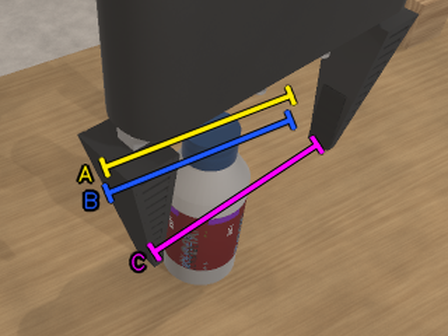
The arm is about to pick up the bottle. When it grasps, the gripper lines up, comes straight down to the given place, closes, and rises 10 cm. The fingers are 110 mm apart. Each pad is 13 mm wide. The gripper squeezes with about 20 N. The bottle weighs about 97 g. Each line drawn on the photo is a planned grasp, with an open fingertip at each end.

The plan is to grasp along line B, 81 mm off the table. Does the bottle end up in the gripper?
Yes.
